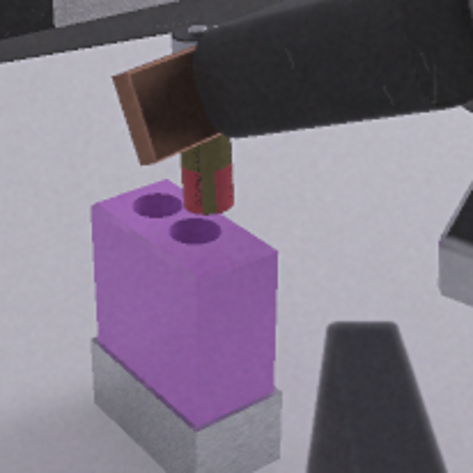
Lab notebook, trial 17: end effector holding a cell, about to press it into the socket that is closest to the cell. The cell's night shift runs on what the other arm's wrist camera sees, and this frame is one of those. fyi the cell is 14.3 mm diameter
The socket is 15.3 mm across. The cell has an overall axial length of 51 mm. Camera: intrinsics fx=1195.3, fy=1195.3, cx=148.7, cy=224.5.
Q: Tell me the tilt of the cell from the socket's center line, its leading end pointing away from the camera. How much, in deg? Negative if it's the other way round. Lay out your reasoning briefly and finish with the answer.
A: If it were straight, the cell would be seen about 61° from end-on
It's seen about 65° from end-on
Its top leans 65 - 61 = 4° further from the camera, so its leading end points nearer to the camera
Final answer: -4
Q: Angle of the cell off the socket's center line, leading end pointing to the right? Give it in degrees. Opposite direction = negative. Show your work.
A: Leading end at [209, 205]
50 mm back along its center line: [197, 32]
If it were straight, that would be at [208, 35]
The difference has a component of 11.0 px to the left
At about 3.85 px/mm, that's 11.0 / 3.85 = 2.9 mm
Its top leans asin(2.9 / 50) = 3° that way, so its leading end points to the right
Final answer: 3
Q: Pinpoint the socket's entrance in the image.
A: [194, 231]
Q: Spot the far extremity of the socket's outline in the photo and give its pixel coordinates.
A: [194, 218]
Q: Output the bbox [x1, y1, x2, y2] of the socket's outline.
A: [168, 218, 221, 244]
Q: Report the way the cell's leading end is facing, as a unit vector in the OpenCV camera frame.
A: [0.08, 0.89, 0.44]
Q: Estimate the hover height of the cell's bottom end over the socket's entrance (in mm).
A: 10.9 mm
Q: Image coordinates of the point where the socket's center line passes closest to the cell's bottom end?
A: [194, 197]
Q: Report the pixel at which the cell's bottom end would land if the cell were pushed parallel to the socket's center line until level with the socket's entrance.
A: [209, 238]
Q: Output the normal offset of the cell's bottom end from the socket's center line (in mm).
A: 5.9 mm
